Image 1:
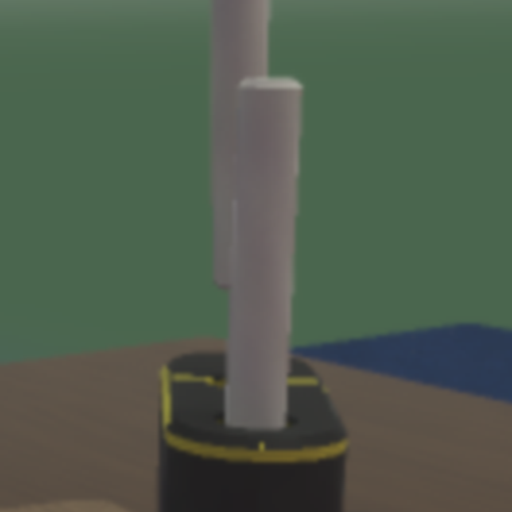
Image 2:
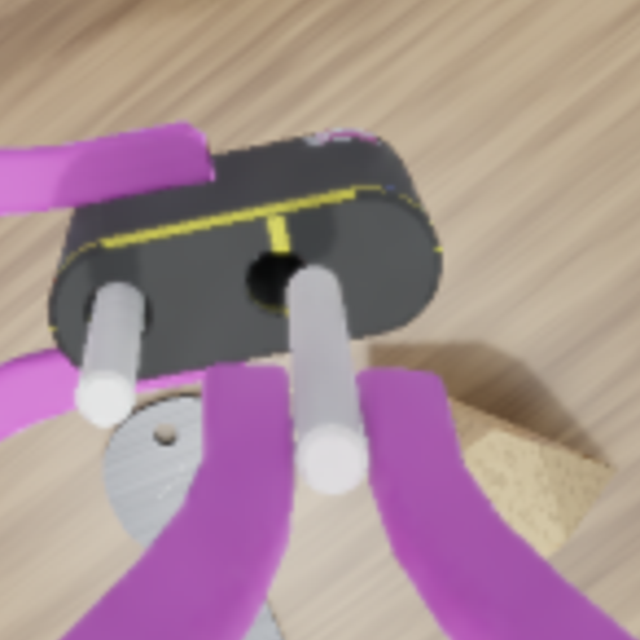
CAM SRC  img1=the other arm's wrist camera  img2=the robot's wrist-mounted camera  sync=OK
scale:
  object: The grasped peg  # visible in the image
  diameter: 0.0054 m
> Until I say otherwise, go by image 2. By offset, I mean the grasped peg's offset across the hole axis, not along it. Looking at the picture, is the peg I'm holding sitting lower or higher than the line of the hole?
higher

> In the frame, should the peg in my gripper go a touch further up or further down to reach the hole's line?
down

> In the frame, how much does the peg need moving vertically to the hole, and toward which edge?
1 mm, toward the bottom edge

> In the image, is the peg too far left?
No

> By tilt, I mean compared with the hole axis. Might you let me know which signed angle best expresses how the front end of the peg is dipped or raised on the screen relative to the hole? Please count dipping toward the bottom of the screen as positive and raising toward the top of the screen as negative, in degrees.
+2°

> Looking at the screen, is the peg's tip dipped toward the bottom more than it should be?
Yes

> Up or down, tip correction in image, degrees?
Up 2°
